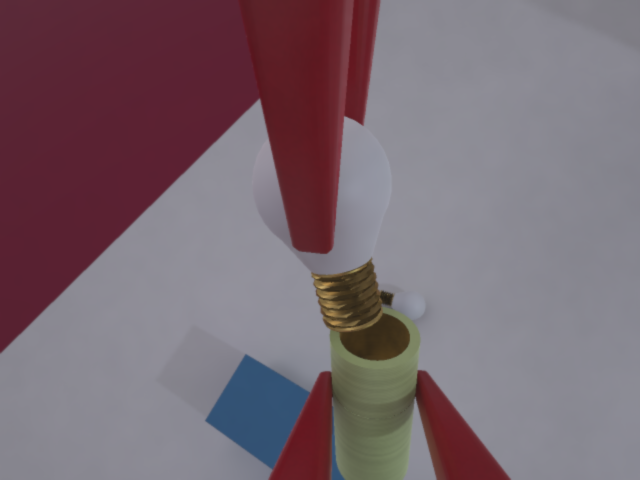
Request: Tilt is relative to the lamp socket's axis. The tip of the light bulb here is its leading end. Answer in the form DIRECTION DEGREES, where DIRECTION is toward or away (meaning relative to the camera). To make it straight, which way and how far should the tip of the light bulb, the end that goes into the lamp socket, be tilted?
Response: away 10
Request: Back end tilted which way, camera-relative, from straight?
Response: Away from the camera.
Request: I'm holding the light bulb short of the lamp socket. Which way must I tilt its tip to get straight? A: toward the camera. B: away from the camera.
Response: B
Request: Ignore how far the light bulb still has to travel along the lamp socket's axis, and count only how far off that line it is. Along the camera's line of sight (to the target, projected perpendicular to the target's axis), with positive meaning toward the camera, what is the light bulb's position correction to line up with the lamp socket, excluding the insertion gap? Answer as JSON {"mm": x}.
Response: {"mm": 3.6}
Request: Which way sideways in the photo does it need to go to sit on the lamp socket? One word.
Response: right
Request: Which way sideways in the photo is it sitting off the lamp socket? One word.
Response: left
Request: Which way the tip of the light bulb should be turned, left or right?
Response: It should be turned to the left.
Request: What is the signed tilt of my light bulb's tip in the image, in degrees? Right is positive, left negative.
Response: 12°
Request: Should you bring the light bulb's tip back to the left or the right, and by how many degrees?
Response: The left, 12°
